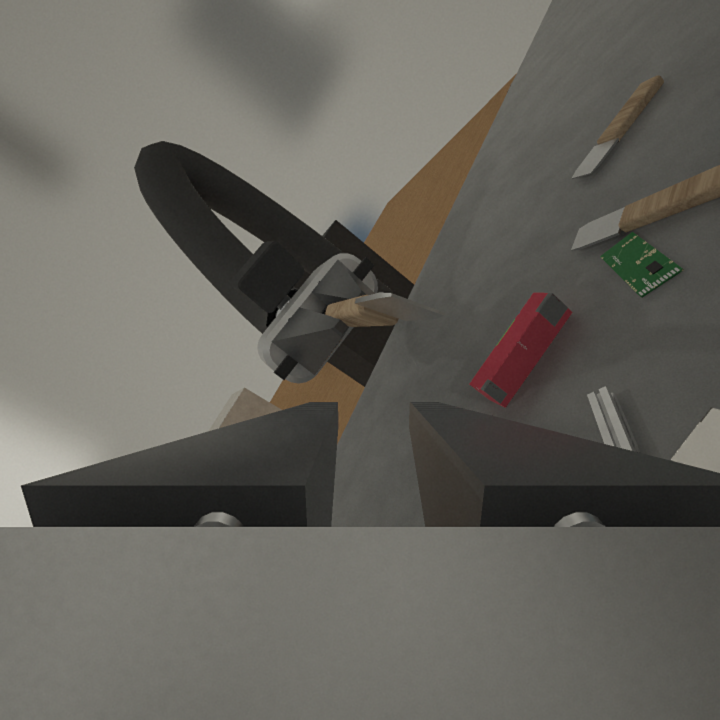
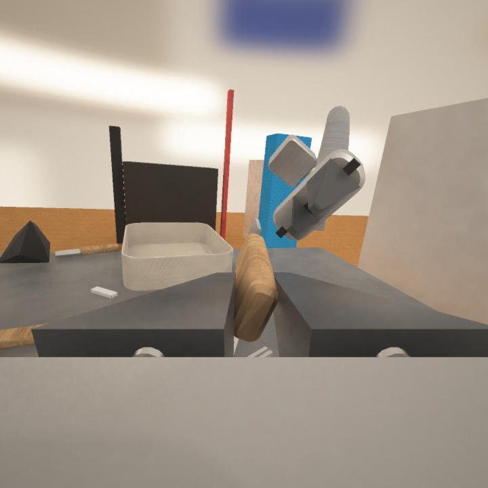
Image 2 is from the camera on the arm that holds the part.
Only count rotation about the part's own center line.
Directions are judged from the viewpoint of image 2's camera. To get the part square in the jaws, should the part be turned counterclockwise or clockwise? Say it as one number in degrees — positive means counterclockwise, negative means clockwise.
23

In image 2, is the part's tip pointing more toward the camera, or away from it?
away
